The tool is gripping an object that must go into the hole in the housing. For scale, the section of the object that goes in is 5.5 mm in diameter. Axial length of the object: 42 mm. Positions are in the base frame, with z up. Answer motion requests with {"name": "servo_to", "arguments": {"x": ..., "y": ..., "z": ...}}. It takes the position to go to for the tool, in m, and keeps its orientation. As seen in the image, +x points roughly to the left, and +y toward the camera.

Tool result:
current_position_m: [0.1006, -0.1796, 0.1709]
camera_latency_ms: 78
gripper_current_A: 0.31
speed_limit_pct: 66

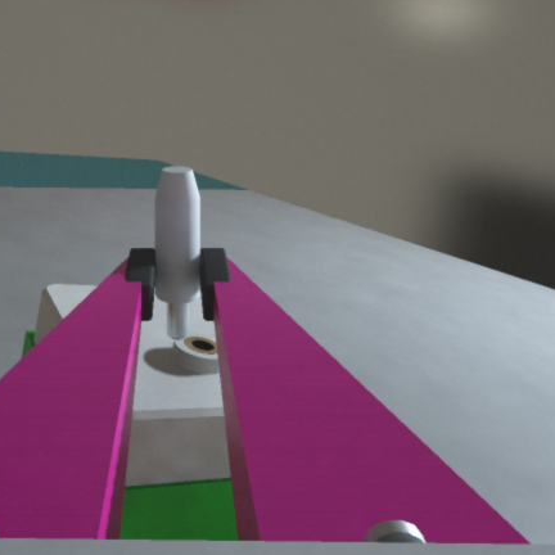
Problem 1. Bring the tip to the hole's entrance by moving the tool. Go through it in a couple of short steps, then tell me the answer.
Now at [0.1006, -0.1796, 0.1709]
Move by [-0.0062, -0.0098, -0.0048]
x: 0.1006 - 0.0062 = 0.0944
y: -0.1796 - 0.0098 = -0.1894
z: 0.1709 - 0.0048 = 0.1661
Final answer: {"name": "servo_to", "arguments": {"x": 0.0944, "y": -0.1894, "z": 0.1661}}
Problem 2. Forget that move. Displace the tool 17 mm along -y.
{"name": "servo_to", "arguments": {"x": 0.1006, "y": -0.1966, "z": 0.1709}}
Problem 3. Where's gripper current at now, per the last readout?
0.31 A
